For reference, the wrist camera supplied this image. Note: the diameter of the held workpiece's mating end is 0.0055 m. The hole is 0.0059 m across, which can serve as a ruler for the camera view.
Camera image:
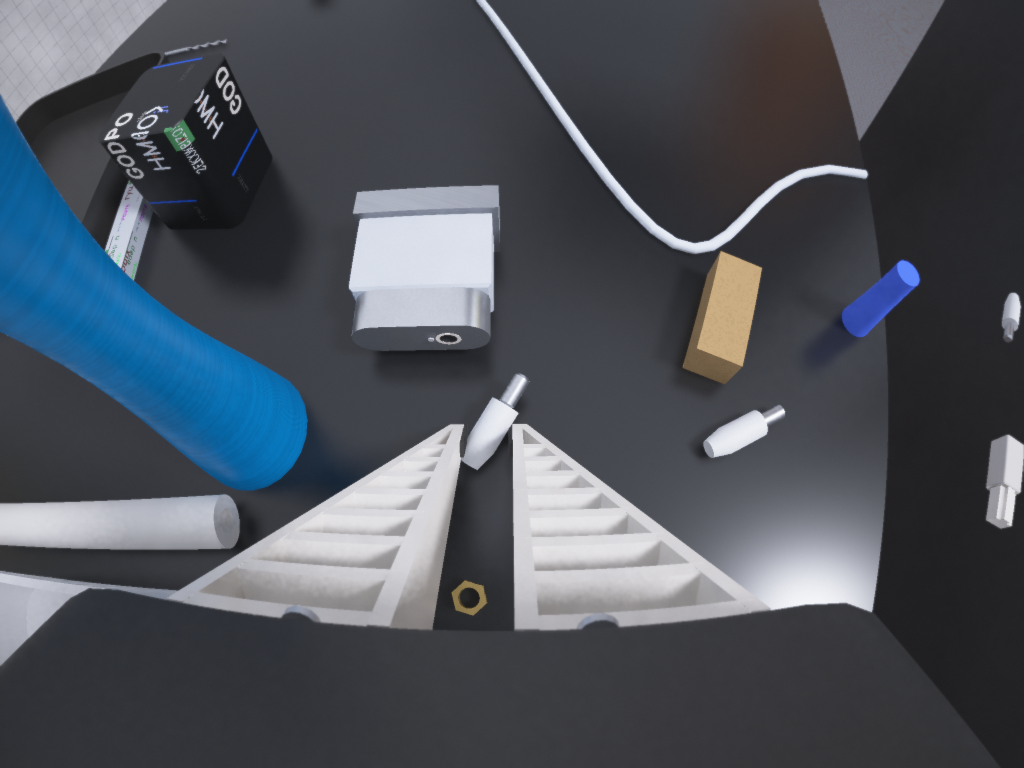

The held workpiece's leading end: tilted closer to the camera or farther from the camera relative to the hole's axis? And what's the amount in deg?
16.1° closer

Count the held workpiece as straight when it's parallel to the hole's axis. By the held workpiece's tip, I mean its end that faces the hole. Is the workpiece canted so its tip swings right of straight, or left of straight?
Right

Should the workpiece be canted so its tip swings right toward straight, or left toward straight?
Left

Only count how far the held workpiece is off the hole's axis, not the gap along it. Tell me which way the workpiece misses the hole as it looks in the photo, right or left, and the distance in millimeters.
Right, 24.2 millimeters

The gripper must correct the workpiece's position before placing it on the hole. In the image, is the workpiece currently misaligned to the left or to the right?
To the right

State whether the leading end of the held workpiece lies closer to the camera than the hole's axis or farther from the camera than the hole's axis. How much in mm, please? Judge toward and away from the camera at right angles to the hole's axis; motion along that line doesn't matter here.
1.7 mm farther

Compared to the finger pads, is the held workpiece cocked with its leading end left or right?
right

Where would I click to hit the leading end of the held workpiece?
(523, 376)

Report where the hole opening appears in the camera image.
(448, 338)

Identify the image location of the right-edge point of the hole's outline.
(457, 338)

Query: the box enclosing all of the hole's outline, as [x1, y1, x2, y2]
[439, 334, 457, 342]

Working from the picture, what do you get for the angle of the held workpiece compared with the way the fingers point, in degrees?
72.5

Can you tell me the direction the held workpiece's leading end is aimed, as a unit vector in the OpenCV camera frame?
[0.52, -0.85, 0.09]

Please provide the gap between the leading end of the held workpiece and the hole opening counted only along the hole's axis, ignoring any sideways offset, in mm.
12.0

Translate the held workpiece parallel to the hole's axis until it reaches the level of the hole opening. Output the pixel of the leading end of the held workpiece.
(522, 341)

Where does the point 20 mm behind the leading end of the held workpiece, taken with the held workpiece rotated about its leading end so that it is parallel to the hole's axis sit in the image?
(524, 436)
